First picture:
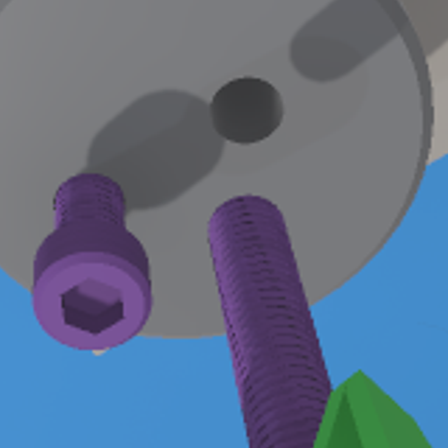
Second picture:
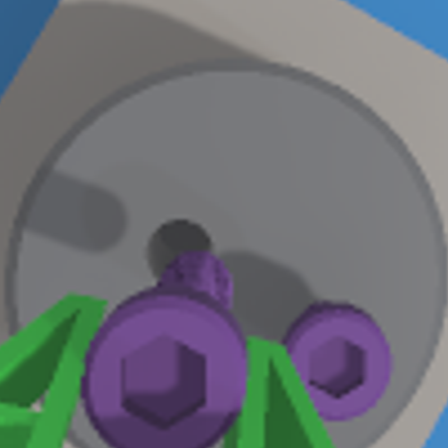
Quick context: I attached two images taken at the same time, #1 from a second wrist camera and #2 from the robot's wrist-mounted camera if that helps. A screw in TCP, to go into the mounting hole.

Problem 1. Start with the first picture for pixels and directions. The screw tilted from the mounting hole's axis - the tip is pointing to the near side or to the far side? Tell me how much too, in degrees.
far side, 1°
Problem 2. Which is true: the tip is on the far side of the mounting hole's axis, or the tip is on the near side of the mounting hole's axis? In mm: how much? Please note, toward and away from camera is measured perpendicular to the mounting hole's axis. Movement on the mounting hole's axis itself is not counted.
far side, 1.4 mm
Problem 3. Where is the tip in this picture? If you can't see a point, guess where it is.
(246, 227)
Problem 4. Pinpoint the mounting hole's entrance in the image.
(246, 110)
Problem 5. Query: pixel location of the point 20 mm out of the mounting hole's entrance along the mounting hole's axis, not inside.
(266, 205)
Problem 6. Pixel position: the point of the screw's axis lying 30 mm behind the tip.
(291, 415)
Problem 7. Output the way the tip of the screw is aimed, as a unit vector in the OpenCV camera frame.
[-0.29, -0.44, 0.85]
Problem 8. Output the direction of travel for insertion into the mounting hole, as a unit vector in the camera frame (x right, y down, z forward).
[-0.27, -0.46, 0.85]
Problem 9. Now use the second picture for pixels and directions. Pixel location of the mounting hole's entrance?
(179, 252)
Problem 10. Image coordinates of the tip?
(196, 285)
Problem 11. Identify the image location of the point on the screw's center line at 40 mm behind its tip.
(172, 356)
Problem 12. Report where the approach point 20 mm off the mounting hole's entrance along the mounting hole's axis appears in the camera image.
(172, 275)
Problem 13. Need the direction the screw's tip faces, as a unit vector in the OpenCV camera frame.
[-0.10, 0.06, 0.99]
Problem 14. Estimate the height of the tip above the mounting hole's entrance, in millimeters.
20.8 mm
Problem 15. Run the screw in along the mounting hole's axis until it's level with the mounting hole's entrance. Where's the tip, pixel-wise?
(200, 260)
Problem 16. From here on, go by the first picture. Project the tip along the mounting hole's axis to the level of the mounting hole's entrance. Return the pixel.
(227, 126)
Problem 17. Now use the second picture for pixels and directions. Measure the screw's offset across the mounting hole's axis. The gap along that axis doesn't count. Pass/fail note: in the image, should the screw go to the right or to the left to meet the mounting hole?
To the left
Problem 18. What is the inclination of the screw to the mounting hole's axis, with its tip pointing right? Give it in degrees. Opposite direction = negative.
1
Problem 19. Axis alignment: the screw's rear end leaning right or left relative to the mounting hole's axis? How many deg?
left, 1°
